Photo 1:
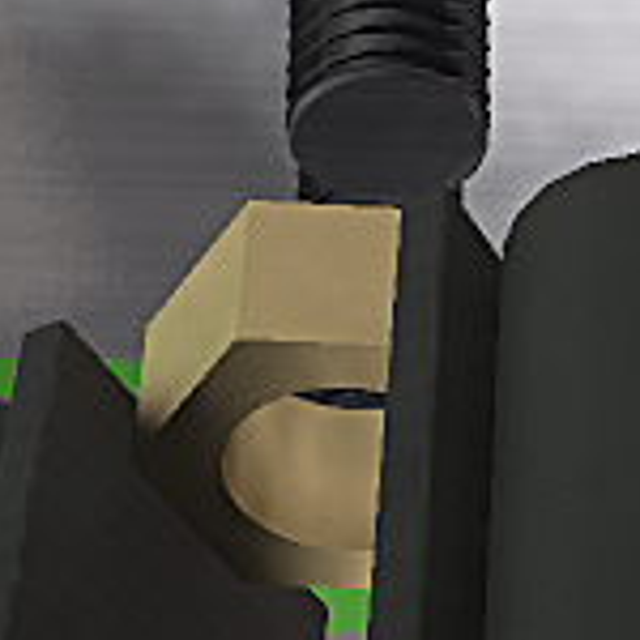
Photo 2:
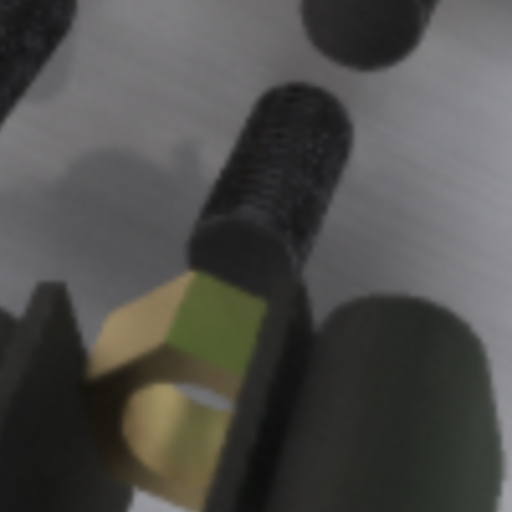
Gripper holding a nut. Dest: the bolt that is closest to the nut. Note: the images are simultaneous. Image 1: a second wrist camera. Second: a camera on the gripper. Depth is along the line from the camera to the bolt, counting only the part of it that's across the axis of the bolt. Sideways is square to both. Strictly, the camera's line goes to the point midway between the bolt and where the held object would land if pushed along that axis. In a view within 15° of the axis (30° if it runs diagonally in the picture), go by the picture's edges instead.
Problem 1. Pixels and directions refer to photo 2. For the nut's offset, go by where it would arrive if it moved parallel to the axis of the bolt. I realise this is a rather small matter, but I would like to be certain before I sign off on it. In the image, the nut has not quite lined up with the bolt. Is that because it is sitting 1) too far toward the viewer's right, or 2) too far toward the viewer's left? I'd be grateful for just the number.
1

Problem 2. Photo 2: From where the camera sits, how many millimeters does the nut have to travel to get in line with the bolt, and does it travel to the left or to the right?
1 mm, to the left

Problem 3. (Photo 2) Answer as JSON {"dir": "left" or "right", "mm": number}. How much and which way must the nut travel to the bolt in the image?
{"dir": "left", "mm": 1}

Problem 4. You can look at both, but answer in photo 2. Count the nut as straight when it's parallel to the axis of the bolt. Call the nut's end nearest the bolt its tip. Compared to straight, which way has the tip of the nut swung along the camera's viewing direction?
Toward the camera
